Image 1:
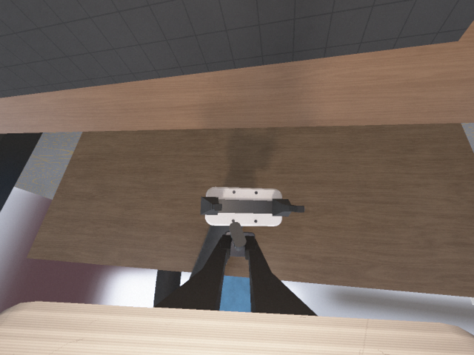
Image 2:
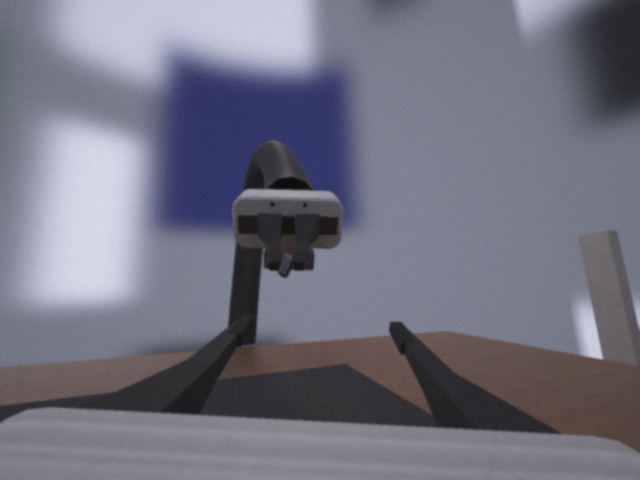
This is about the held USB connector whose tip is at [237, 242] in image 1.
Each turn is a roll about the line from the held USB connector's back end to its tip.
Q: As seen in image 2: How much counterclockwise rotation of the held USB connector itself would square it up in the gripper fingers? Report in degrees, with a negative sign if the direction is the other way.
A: +22.7
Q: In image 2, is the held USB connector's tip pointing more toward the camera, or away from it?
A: toward
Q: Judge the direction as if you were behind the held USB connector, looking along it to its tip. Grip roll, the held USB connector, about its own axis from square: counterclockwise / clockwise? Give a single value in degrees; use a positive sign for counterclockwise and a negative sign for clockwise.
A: +22.7
